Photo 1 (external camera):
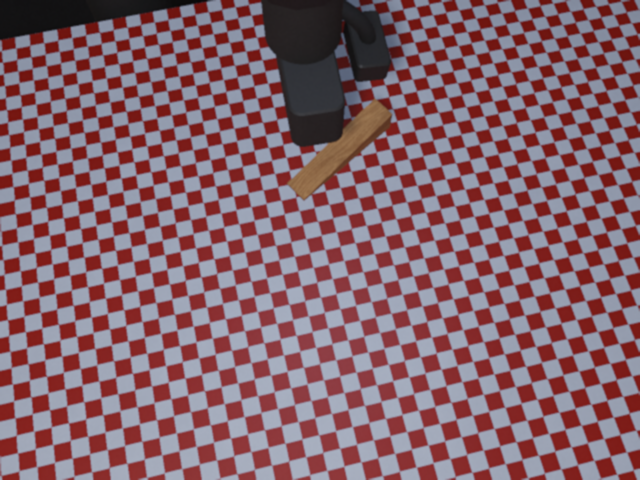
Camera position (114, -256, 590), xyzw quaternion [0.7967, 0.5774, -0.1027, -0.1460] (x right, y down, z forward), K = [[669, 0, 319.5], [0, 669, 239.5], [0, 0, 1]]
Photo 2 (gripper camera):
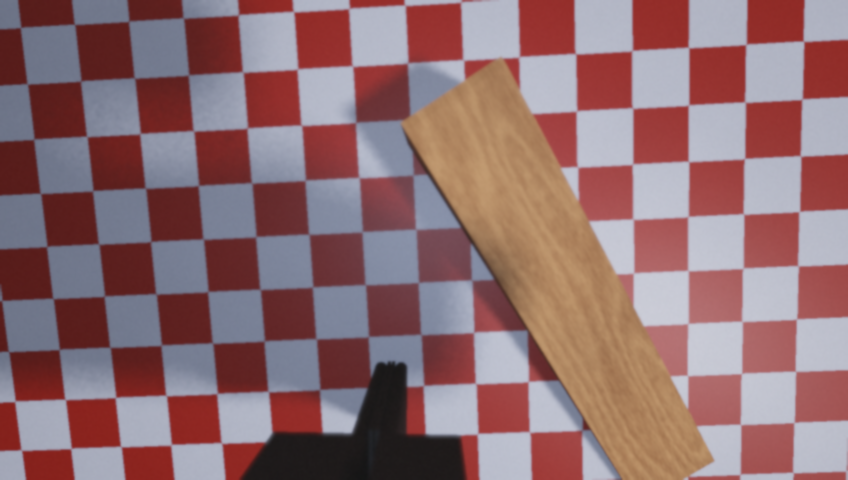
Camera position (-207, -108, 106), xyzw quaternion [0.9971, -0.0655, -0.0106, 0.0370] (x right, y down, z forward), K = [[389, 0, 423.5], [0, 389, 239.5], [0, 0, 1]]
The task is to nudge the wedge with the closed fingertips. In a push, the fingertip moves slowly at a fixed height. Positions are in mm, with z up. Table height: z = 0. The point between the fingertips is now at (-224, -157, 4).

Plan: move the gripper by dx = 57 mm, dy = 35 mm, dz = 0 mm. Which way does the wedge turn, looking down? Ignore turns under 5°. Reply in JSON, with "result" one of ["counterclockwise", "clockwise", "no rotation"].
{"result": "counterclockwise"}
